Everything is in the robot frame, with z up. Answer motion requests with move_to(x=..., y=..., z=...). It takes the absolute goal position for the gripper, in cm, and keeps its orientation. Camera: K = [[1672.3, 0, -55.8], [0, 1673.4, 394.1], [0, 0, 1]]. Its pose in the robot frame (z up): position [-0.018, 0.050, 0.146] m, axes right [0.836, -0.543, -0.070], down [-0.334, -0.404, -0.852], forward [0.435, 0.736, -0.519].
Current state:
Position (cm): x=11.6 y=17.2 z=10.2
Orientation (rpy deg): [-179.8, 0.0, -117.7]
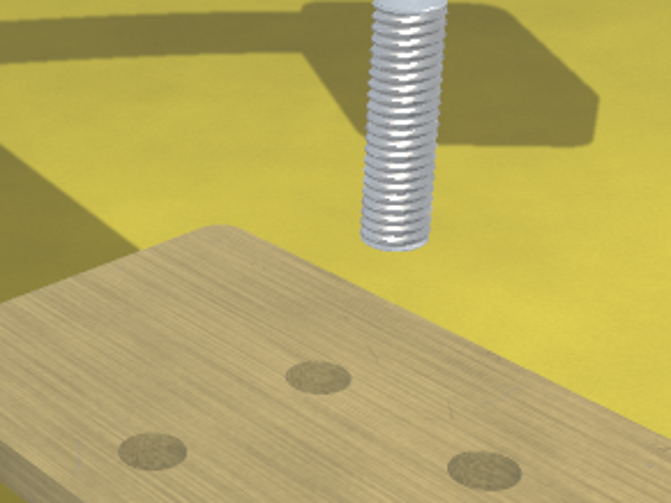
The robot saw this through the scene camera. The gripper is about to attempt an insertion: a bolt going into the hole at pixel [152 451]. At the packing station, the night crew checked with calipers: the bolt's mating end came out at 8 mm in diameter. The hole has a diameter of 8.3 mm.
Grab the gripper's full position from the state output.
x=11.6 y=17.2 z=10.2

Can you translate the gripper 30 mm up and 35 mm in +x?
move_to(x=15.1, y=17.2, z=13.2)

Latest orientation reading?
[-179.8, 0.0, -117.7]
